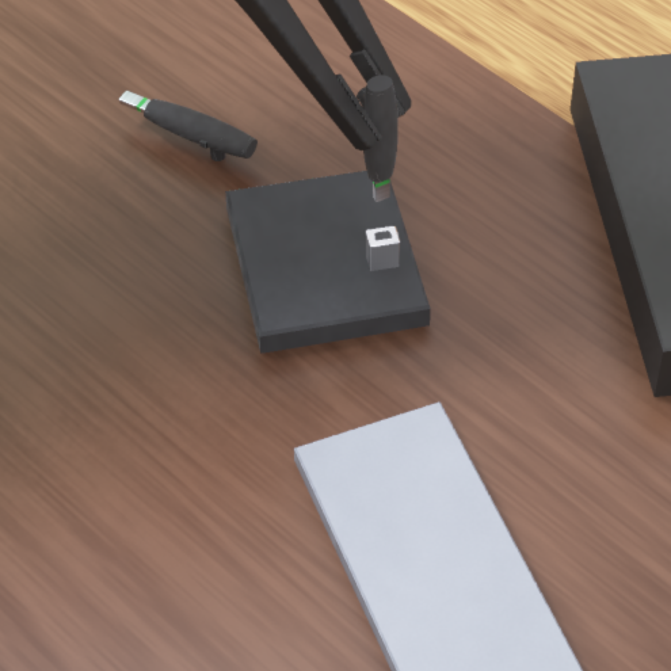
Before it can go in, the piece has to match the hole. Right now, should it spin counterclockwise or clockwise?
clockwise
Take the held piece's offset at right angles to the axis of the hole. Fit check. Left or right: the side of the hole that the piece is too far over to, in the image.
Left
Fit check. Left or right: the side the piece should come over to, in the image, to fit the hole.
Right
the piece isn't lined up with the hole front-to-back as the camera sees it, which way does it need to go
forward, toward the camera
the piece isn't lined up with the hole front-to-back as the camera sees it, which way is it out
back, away from the camera
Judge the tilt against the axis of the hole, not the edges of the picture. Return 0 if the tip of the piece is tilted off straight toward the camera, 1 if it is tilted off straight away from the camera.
1
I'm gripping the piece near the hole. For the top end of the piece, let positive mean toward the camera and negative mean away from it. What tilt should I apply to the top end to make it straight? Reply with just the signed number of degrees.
-3
